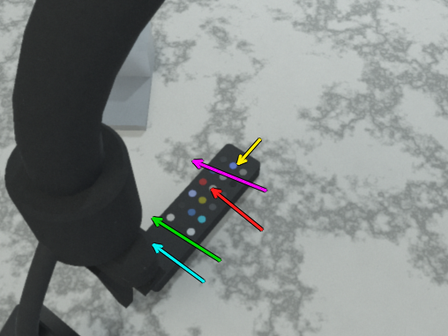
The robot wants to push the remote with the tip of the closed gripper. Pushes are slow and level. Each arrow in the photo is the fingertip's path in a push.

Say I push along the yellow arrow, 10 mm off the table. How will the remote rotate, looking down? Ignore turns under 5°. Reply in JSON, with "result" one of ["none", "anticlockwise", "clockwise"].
{"result": "none"}
